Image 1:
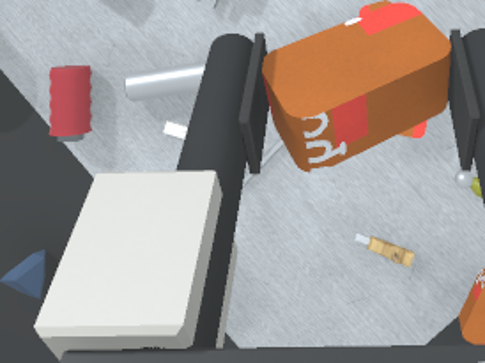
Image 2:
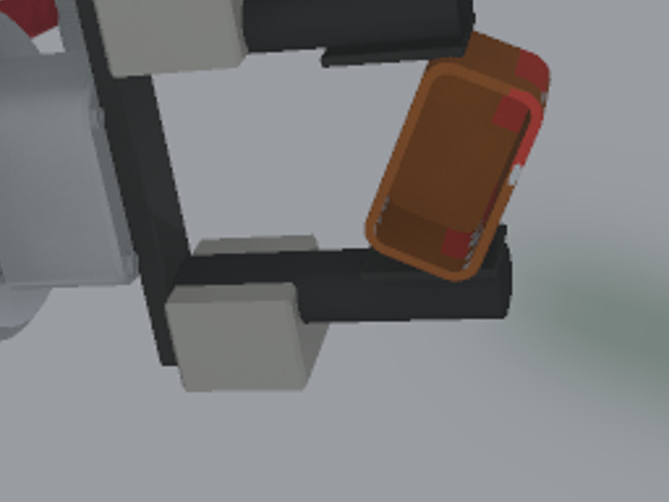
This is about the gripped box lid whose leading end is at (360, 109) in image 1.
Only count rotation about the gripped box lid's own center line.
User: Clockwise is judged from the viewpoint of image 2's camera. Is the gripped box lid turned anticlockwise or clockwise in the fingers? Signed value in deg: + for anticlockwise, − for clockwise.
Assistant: -28

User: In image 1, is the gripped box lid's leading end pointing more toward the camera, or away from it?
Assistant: away

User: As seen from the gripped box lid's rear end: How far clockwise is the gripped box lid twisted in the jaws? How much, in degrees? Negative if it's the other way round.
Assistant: -28

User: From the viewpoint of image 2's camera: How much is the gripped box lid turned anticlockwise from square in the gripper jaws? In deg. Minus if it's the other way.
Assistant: -28
